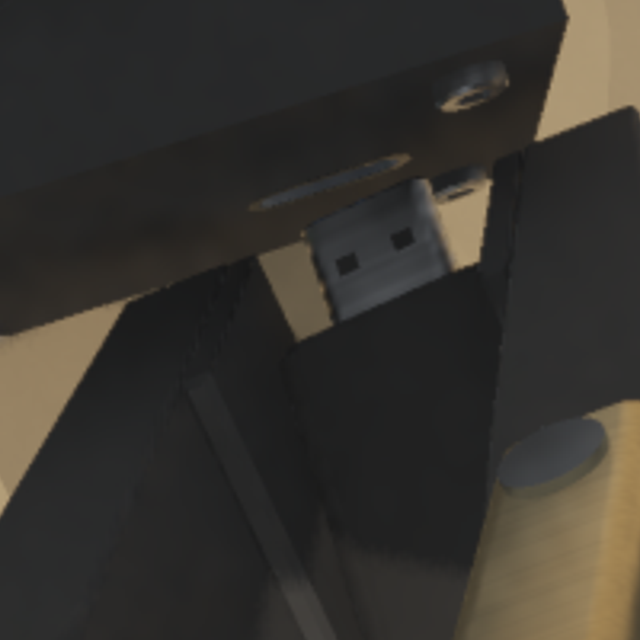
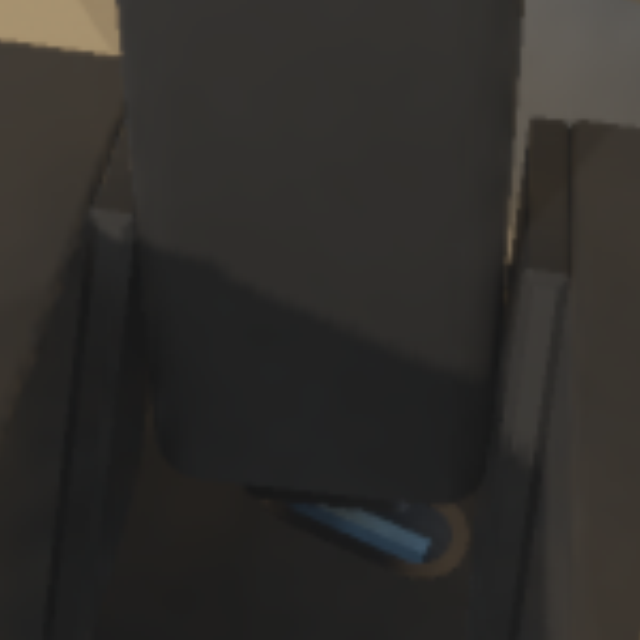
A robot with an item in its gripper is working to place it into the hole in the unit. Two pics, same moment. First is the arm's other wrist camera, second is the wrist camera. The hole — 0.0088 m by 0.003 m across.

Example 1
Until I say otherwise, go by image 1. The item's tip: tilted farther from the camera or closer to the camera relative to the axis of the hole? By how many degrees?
farther, 6°
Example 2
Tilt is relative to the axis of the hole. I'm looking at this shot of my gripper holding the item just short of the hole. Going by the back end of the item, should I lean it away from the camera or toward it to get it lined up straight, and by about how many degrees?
Away from the camera, 6°
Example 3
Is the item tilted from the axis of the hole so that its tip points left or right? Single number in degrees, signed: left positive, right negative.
2
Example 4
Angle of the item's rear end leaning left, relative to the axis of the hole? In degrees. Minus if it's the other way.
-2
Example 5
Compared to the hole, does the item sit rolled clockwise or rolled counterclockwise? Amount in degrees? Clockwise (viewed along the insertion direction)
counterclockwise, 18°
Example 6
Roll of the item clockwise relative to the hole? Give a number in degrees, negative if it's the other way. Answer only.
-18
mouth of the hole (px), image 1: (329, 182)
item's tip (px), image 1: (364, 203)
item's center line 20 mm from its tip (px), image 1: (477, 531)
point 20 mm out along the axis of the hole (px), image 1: (430, 514)
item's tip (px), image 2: (328, 483)
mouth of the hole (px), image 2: (363, 508)
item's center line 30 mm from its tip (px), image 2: (325, 119)
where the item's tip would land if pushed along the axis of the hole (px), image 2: (325, 507)
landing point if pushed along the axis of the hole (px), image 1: (354, 171)
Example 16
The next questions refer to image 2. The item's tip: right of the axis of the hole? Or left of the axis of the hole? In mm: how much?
left, 1.7 mm
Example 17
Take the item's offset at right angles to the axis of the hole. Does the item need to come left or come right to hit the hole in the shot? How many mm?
Right, 1.7 mm
